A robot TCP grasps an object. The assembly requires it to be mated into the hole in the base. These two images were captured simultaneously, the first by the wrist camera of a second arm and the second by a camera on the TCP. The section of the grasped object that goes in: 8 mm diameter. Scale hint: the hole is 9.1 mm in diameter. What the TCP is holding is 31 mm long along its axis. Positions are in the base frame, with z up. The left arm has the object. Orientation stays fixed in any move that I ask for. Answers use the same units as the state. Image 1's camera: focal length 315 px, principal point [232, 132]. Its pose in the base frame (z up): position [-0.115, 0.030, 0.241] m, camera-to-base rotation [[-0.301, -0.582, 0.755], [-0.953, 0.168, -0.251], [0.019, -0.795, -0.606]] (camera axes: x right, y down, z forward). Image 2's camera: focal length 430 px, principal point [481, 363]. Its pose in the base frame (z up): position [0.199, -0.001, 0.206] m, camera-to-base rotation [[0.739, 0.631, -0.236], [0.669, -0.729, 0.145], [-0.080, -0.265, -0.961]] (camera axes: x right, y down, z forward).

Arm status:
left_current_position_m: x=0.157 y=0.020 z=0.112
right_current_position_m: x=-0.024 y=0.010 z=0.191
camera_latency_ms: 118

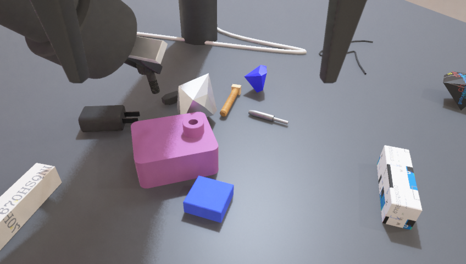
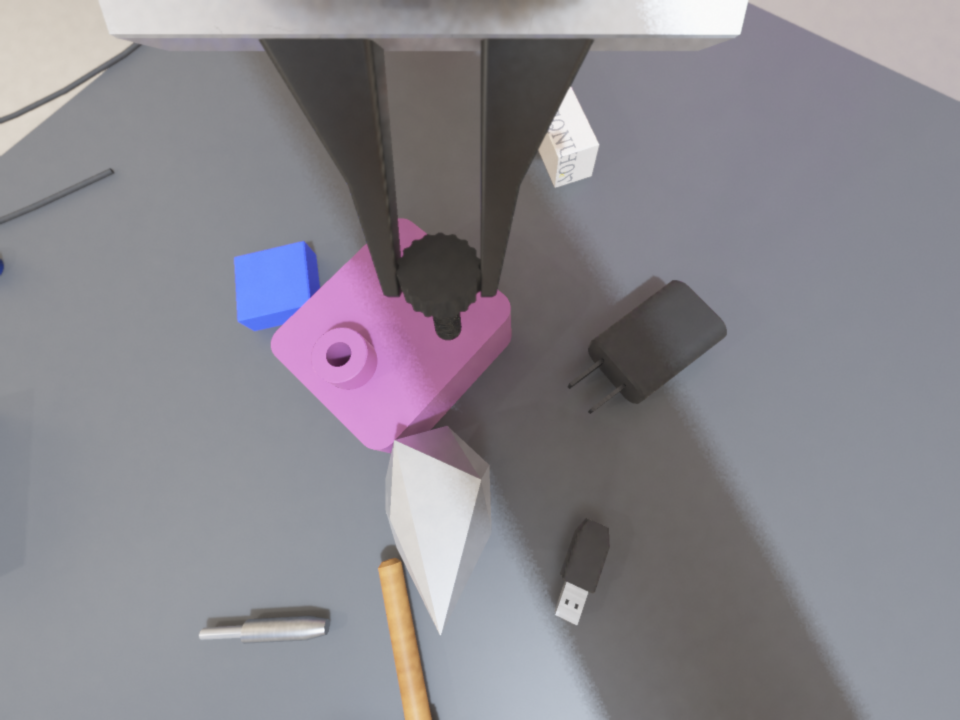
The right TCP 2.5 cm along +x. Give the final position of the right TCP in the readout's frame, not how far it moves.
x=0.001 y=0.010 z=0.191
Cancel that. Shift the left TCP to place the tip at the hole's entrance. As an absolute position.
x=0.127 y=-0.008 z=0.092
